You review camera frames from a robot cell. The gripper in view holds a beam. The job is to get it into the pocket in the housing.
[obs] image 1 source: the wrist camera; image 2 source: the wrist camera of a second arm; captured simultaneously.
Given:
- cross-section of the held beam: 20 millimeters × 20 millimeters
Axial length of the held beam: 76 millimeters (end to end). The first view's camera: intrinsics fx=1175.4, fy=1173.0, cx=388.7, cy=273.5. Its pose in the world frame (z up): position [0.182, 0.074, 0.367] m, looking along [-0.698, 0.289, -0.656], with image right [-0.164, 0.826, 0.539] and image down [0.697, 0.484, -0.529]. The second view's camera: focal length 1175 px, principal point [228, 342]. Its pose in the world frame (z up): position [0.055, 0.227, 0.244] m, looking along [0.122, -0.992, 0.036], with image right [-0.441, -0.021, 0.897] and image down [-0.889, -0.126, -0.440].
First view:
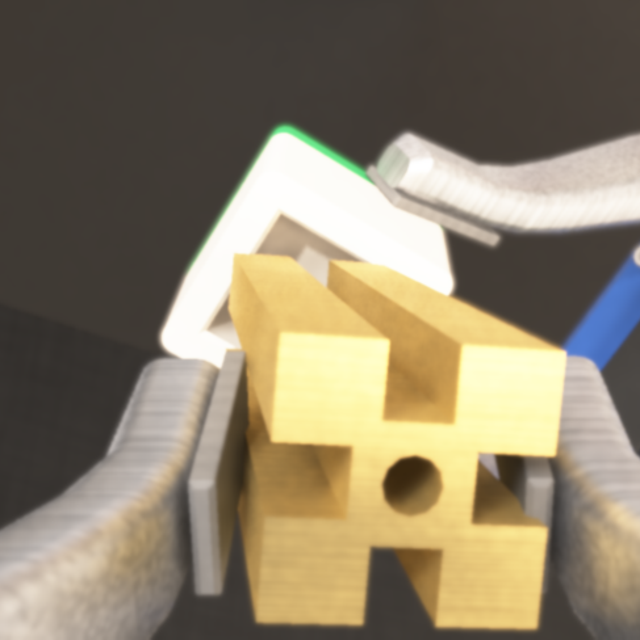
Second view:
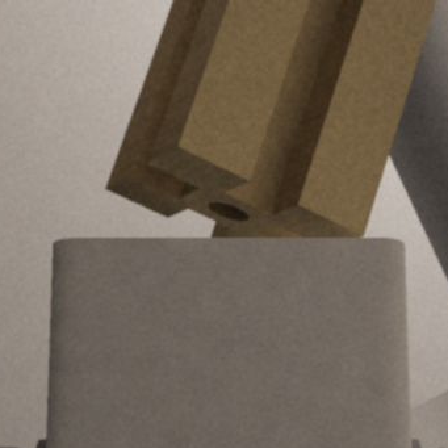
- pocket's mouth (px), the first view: [306, 311]
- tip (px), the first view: [303, 333]
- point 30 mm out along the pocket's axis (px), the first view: [292, 411]
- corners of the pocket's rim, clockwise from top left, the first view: [280, 214], [408, 290], [330, 403], [204, 333]
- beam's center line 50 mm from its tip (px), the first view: [358, 409]
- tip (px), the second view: [228, 211]
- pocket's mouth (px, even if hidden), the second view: [228, 284]
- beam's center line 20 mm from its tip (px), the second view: [287, 34]
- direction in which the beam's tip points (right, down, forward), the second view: [-0.30, 0.93, -0.21]
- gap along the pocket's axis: 7.5 mm
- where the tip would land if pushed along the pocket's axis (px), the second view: [228, 284]
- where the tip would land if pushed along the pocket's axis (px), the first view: [305, 311]
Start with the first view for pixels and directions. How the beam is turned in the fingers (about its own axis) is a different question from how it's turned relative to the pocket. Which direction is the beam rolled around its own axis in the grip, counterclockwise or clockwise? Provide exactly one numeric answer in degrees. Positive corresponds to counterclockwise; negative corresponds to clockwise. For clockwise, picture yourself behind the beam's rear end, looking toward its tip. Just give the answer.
-5
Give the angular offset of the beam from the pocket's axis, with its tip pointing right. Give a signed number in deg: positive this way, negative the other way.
-7
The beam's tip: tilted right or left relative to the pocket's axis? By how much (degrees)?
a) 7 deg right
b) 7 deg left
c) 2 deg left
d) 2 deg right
b
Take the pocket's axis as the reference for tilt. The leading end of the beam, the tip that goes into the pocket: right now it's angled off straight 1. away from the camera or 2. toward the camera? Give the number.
1
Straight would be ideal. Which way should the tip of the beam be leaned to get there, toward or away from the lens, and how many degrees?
Toward the lens, 16°
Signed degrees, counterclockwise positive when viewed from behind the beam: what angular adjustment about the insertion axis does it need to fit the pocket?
-26
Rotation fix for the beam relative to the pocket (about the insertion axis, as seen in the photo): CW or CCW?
CW
